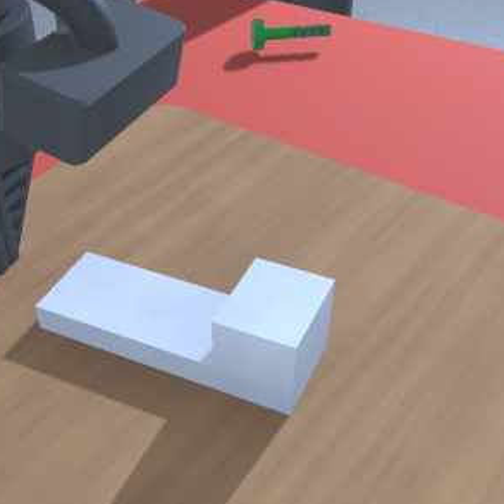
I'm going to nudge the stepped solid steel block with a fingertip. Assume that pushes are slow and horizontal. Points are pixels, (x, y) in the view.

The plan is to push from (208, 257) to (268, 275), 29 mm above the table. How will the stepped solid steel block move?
It slides, and turns clockwise by about 5° (seen from above).
